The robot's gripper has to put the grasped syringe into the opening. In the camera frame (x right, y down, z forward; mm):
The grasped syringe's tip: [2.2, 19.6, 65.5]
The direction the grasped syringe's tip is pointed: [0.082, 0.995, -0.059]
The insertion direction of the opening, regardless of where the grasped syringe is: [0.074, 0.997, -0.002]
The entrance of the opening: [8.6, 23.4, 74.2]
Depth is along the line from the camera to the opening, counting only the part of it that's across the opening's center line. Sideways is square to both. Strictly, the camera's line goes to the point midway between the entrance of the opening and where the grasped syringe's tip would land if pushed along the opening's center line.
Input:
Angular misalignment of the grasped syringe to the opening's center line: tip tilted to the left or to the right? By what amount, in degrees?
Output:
Right, 1°
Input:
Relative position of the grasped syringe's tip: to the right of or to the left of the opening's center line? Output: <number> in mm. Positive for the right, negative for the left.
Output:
-5.7
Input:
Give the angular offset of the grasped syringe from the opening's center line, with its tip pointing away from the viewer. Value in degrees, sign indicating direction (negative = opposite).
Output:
-3
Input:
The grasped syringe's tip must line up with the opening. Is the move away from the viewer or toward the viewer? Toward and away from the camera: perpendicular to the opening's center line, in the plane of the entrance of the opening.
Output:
Away
